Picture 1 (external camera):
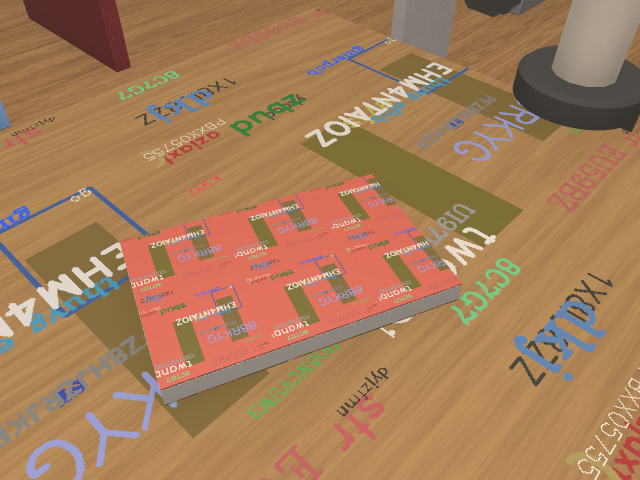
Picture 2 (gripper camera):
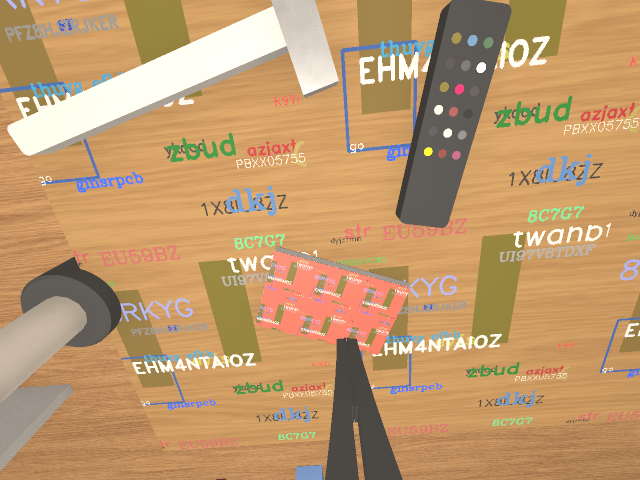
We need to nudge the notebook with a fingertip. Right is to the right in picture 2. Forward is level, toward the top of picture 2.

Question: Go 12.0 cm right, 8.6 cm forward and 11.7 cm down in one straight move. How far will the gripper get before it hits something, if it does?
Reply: All the way
